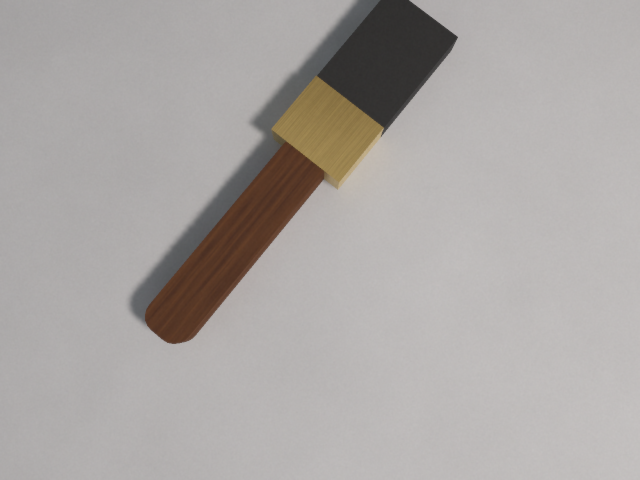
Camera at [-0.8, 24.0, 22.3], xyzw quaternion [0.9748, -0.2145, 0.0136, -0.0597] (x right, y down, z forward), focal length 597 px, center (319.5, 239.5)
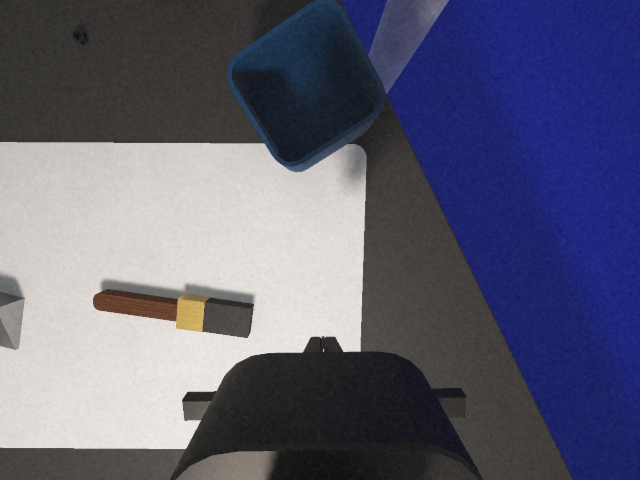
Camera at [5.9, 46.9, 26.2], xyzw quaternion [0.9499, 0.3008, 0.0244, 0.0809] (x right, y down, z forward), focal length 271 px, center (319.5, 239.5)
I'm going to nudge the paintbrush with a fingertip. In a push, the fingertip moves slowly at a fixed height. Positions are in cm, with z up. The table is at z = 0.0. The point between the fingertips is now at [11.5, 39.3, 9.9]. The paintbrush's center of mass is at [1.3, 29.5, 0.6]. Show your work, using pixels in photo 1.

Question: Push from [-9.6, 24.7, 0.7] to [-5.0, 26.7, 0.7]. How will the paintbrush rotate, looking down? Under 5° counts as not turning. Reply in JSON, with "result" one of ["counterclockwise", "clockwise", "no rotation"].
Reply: Center of mass: [309, 155]
Path: [85, 401] to [180, 296]
The line of the push goes through the center of mass.
That leaves almost no lever to turn it.
Answer: {"result": "no rotation"}
